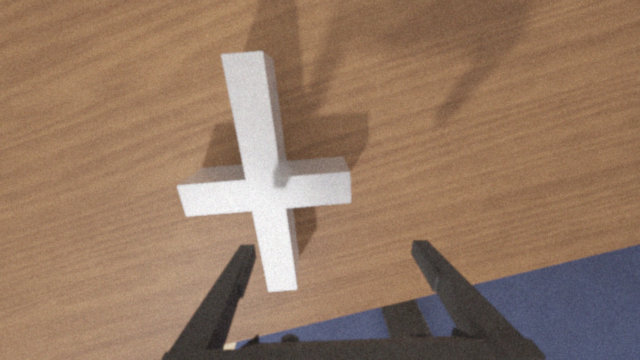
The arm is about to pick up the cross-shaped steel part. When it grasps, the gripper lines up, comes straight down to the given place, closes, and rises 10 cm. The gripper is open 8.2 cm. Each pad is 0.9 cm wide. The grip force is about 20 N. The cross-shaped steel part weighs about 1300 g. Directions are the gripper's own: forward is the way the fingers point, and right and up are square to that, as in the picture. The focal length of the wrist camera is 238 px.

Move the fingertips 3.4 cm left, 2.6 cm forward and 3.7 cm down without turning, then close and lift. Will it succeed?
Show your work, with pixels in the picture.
Open fingertips: (219, 271) and (339, 268)
Their height above the table: 3.6 cm
Way in: clear.
Between the pads: nothing. They close 0.2 cm short of it.
Answer: No.
